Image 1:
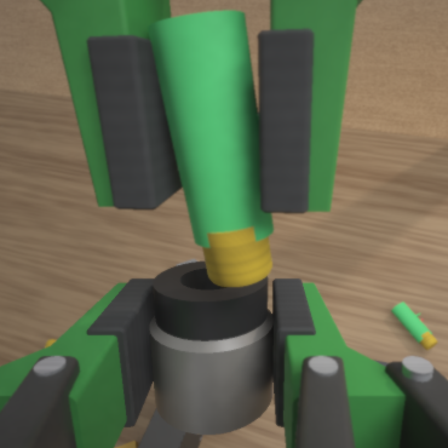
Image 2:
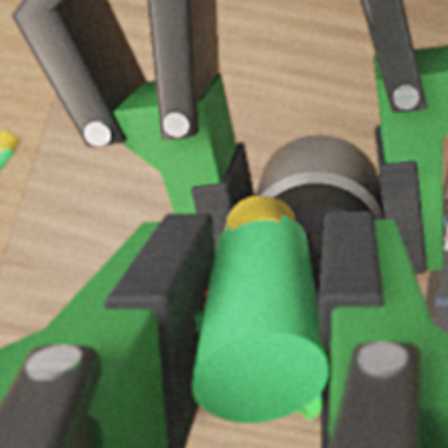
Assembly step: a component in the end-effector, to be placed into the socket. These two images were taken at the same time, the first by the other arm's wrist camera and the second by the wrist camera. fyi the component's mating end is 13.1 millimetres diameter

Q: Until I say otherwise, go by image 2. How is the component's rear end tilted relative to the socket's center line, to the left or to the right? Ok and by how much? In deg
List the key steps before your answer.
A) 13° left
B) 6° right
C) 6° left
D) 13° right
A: Tip at (261, 227)
30 mm back along its center line: (261, 312)
If it were straight, that would be at (236, 339)
The difference has a component of 21.5 px to the right
At about 7.18 px/mm, that's 21.5 / 7.18 = 3.0 mm
Its rear end leans asin(3.0 / 30) = 6° that way, so its tip points to the left
Answer: B

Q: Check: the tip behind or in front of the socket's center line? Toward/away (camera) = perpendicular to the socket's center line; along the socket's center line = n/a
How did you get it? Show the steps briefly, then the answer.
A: Image 2: tip at (261, 227), socket at (315, 262)
Image 1: tip at (240, 271), socket at (211, 277)
Let g be the gap along the axis, d the offset away from image 2's camera, and s the offset to the right in image 2
s ≈ -11.2 mm
In image 2 it looks -5.8 mm out along the axis: 0.57 g + 0.82 d + 0.06 s = -5.8
In image 1 it looks 1.0 mm out along the axis: 0.94 g + 0.32 d + 0.14 s = 1.0
Solving: g = 6.4 mm, d = -10.7 mm
Answer: in front

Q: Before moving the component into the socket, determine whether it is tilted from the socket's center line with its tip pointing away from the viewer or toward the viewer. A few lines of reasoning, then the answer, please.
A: If it were straight, the component would be seen about 32° from end-on
It's seen about 23° from end-on
Its rear end leans 32 - 23 = 9° toward the viewer, so its tip points away from the viewer
Answer: away
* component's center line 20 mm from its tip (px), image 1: (223, 174)
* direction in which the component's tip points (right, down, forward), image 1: [0.14, 0.92, 0.36]
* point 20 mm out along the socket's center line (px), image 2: (310, 329)
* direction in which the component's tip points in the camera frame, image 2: [-0.15, -0.24, 0.96]
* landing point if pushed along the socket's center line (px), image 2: (265, 210)
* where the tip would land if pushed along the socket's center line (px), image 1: (241, 301)
